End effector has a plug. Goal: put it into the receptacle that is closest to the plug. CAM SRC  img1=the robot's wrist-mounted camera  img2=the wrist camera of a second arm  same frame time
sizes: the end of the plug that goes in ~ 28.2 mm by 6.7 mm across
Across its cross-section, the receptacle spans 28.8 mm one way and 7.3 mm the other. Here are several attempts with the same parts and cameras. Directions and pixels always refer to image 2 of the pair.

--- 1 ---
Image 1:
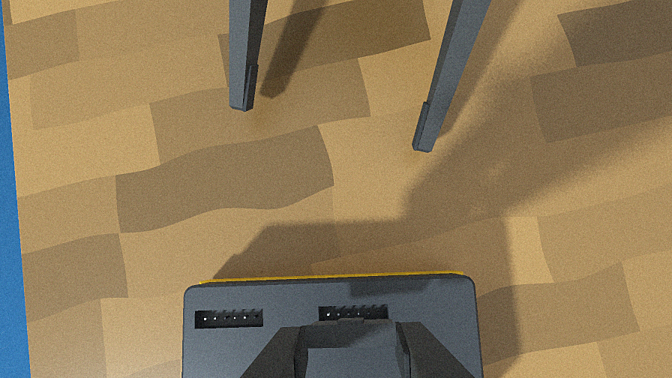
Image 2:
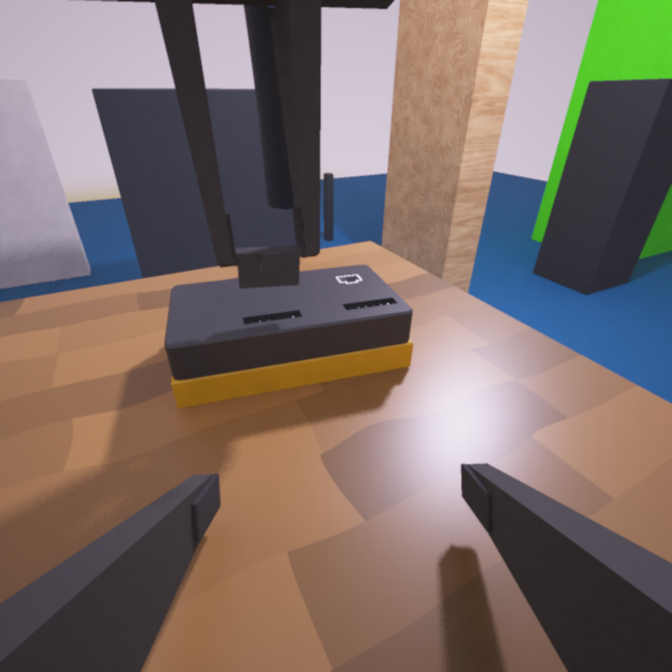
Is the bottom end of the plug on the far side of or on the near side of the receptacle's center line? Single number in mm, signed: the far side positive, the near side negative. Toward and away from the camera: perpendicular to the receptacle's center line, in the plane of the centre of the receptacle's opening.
2.9

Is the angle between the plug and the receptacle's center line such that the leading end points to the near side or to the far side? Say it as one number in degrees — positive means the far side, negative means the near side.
3

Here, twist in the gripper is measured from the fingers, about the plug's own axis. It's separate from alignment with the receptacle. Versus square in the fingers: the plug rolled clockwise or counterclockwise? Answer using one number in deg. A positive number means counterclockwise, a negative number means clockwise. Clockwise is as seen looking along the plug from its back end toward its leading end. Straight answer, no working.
0
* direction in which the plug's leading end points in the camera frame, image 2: [-0.08, 0.82, 0.56]
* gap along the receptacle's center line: 16.7 mm

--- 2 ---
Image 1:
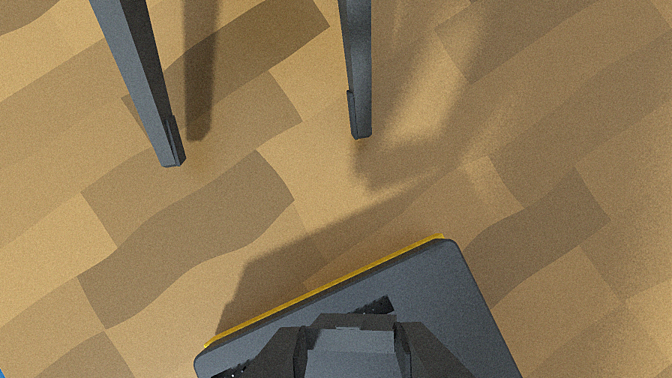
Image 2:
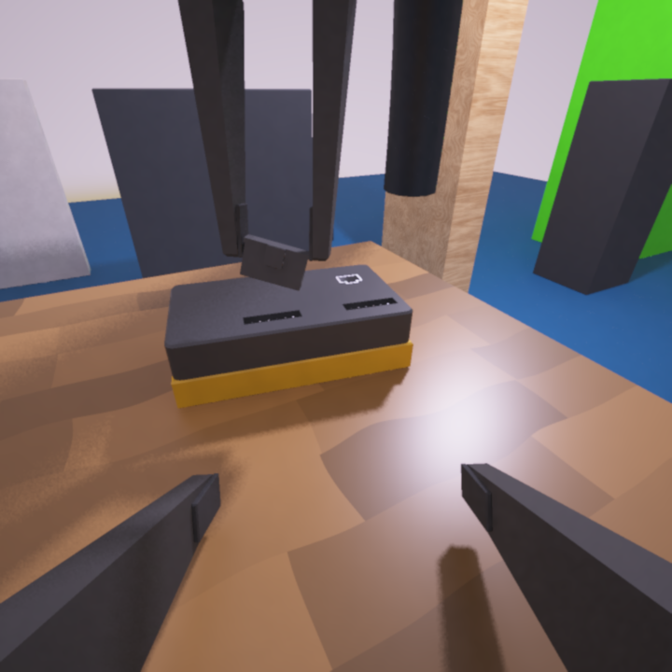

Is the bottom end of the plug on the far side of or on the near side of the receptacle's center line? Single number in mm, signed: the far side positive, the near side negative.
-2.5

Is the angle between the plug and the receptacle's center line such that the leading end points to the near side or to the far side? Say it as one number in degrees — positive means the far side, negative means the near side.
-3

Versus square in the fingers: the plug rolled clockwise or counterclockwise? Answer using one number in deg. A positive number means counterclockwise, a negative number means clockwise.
1
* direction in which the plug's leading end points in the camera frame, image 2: [-0.25, 0.87, 0.43]
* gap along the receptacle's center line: 20.5 mm

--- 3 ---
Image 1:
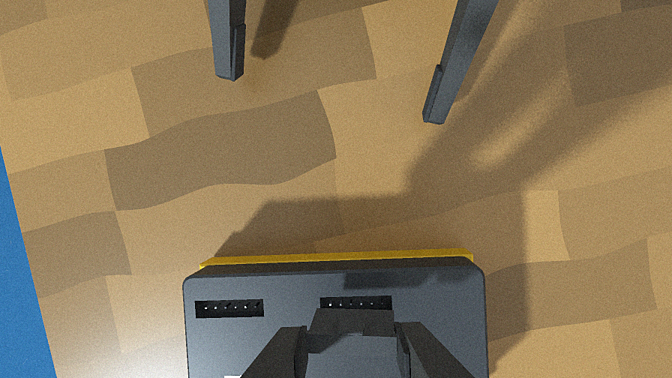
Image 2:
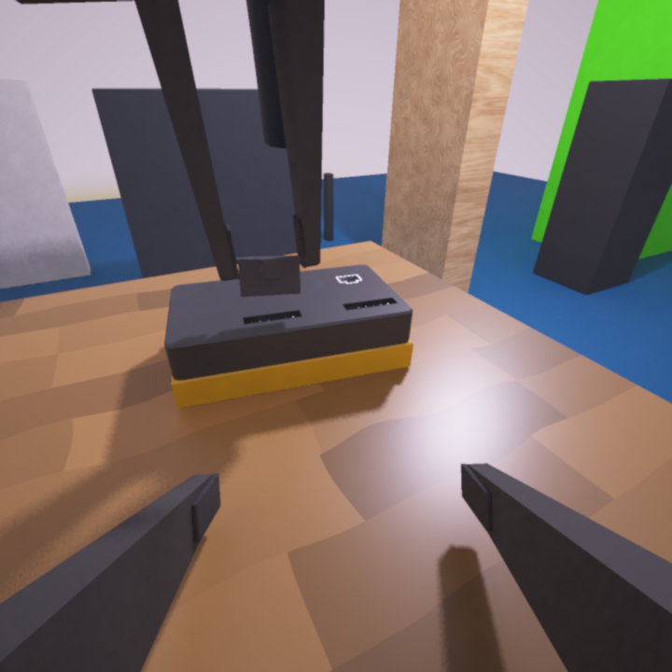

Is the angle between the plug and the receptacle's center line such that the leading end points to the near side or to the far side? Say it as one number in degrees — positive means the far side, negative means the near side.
-11

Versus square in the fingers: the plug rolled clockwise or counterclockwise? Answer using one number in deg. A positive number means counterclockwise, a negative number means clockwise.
0
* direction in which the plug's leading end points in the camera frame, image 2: [-0.01, 0.94, 0.35]
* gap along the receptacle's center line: 12.8 mm

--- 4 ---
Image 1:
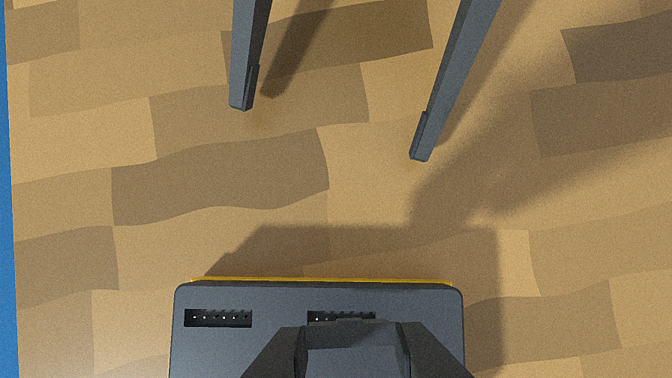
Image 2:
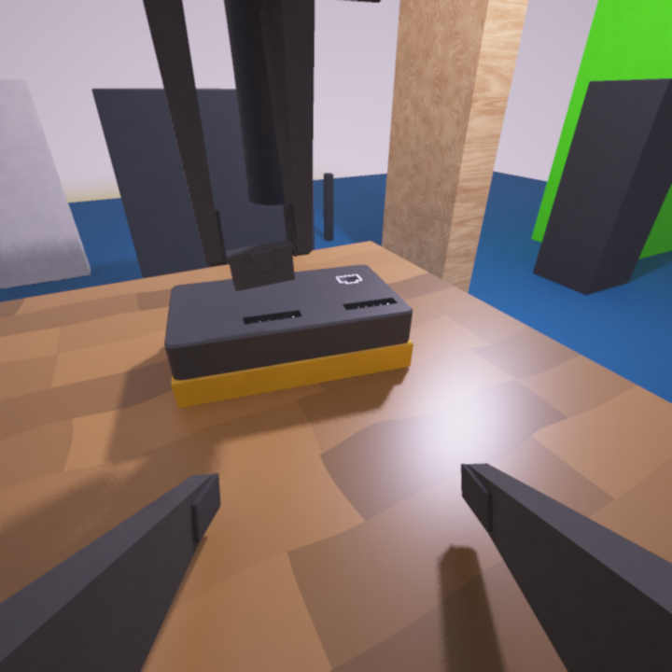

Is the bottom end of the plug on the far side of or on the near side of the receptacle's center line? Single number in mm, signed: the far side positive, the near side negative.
-0.3

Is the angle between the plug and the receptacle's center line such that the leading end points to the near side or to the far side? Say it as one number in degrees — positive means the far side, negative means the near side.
5

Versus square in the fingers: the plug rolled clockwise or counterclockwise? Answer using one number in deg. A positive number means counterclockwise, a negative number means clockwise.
0
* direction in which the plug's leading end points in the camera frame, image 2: [0.04, 0.80, 0.60]
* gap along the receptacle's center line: 19.0 mm

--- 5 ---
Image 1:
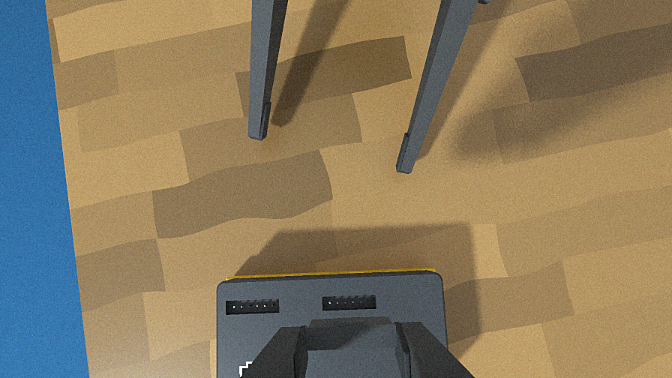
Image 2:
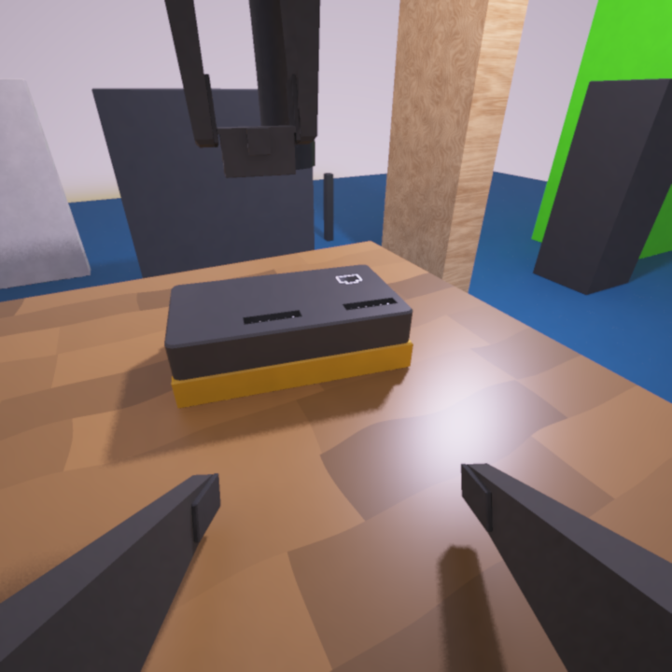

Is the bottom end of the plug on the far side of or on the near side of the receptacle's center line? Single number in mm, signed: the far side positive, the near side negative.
0.0

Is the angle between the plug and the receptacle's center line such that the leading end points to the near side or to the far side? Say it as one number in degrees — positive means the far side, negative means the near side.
0

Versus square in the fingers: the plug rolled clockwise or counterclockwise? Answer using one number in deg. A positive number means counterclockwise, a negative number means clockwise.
0
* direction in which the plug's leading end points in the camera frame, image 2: [0.00, 0.85, 0.53]
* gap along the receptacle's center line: 66.3 mm
